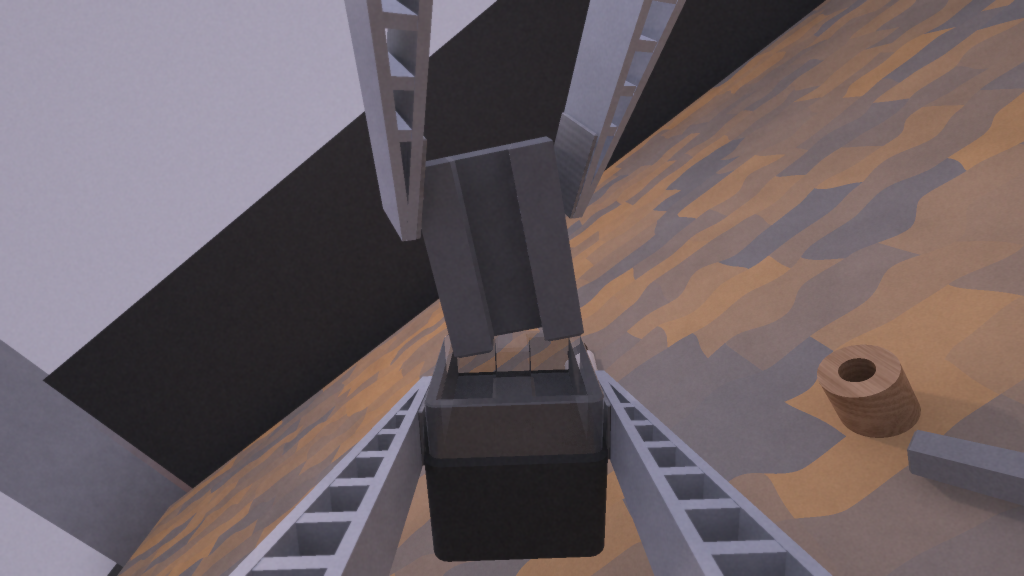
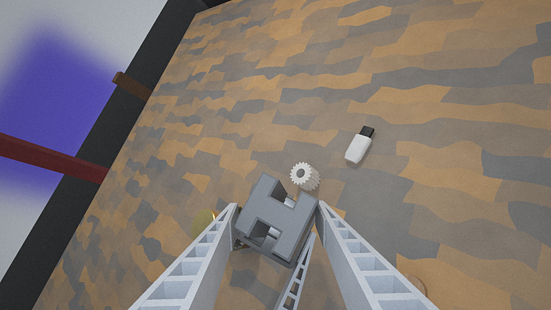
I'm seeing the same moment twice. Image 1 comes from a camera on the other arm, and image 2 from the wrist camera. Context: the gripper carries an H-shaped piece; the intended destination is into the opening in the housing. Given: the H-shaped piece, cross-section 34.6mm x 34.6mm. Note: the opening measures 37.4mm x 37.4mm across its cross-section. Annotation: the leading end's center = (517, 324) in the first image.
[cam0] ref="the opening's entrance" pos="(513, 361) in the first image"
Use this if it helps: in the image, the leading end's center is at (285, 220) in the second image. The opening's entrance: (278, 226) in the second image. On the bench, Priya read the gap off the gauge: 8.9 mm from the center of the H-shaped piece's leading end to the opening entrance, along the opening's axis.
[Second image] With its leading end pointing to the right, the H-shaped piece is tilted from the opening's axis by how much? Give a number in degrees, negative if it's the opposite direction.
8

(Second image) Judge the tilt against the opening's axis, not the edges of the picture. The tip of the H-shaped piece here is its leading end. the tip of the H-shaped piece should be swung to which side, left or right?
left

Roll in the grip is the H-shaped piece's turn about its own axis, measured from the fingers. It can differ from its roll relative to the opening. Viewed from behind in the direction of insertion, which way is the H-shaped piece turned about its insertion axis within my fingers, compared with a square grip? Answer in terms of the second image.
Clockwise

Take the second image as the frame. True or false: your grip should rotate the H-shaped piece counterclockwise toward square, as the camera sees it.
True

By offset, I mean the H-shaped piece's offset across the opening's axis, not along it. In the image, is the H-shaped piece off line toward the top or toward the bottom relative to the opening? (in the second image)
Toward the top

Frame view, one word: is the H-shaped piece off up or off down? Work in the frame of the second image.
up

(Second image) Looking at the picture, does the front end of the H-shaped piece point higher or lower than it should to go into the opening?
lower
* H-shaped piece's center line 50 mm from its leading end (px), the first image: (482, 153)
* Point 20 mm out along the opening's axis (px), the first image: (510, 296)
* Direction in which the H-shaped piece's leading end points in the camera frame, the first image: [0.19, 0.94, 0.30]
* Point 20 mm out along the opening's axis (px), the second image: (278, 227)
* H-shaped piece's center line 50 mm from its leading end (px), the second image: (275, 213)
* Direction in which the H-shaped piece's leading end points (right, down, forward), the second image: [0.15, 0.32, 0.94]
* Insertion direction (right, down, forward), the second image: [0.01, 0.24, 0.97]
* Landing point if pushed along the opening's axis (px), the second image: (285, 219)
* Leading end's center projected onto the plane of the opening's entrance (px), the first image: (518, 351)

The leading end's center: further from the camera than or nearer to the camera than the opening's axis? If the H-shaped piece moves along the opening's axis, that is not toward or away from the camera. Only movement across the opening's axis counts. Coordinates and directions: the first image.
Further
